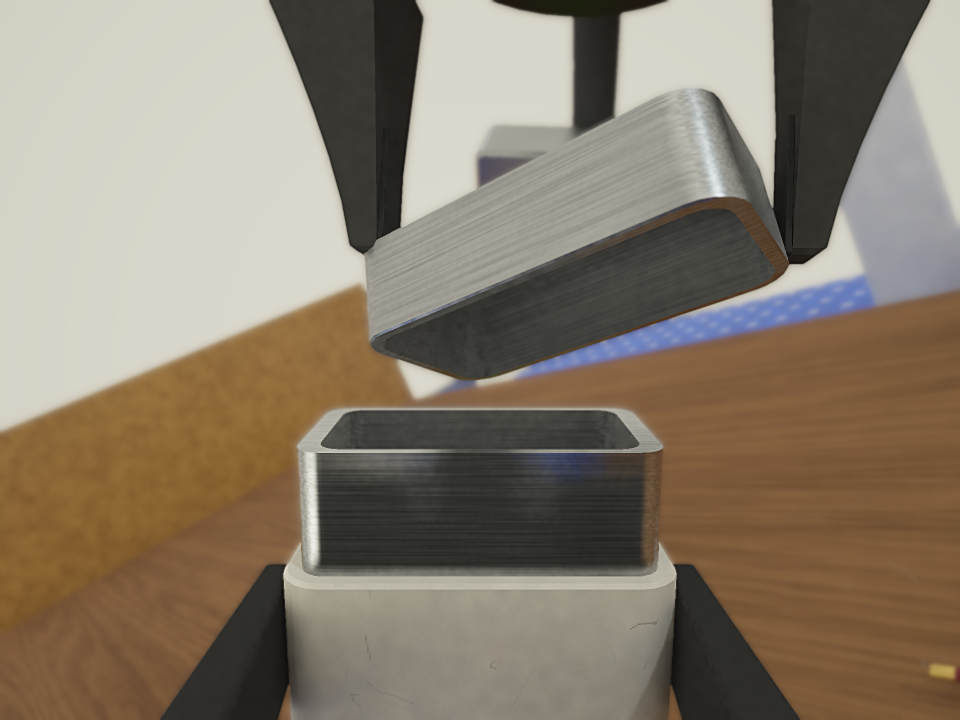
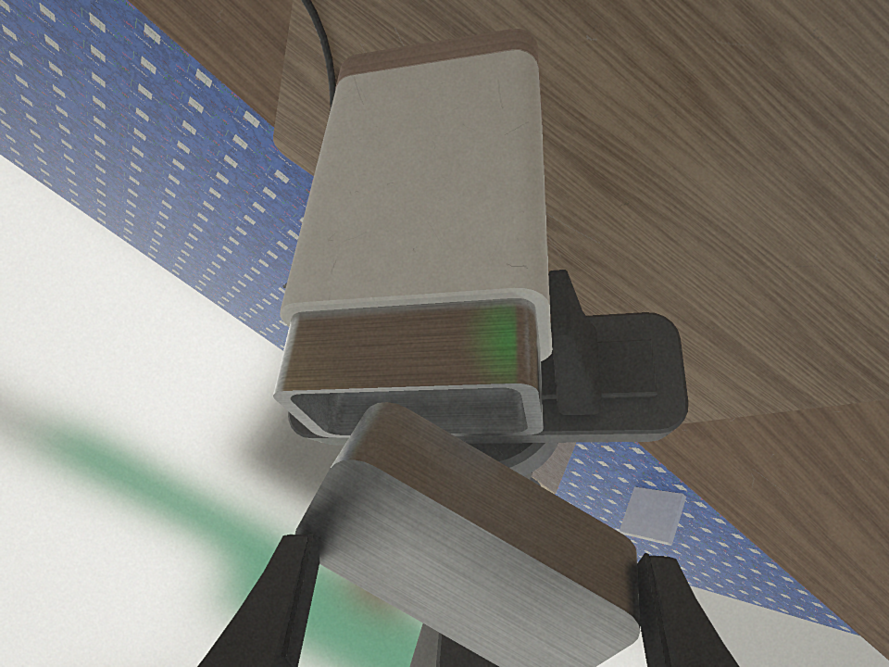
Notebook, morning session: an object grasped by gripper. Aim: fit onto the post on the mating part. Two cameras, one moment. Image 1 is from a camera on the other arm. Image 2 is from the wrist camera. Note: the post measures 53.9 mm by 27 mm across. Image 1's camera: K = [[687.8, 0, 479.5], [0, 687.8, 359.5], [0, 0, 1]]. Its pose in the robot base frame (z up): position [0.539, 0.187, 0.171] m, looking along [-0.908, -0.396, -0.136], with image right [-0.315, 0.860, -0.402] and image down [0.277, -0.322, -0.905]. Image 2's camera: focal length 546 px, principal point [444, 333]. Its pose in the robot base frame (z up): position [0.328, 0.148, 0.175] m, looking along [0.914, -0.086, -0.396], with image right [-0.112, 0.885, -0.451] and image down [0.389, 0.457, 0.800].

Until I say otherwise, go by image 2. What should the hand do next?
Swing the object's rear end 13° right and 28° away from the camera, pivoting on its leading end. Turn it 34° counterclockwise, as seen from its rear end. Move the object 14.3 mm left and 3.0 mm towards the camera. Then push it straight on.
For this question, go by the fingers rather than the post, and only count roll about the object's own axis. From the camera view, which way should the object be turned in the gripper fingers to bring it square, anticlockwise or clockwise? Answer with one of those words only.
anticlockwise
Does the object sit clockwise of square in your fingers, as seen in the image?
Yes
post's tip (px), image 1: [480, 427]
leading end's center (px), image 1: [569, 312]
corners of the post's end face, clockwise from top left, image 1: [330, 407], [629, 407], [670, 452], [289, 452]
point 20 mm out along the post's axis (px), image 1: [480, 303]
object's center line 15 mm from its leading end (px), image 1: [554, 224]
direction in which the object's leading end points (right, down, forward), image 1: [0.11, 0.93, -0.35]
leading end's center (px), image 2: [475, 515]
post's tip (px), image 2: [412, 414]
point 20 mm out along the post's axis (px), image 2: [402, 511]
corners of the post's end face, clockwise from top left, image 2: [265, 391], [537, 382], [544, 435], [318, 438]
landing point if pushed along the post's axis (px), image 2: [478, 423]
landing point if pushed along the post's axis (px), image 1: [567, 438]
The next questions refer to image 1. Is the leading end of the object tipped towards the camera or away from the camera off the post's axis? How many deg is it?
towards, 30°
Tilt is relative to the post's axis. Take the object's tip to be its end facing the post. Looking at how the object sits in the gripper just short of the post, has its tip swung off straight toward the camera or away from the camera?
Its tip has swung 30° toward the camera.
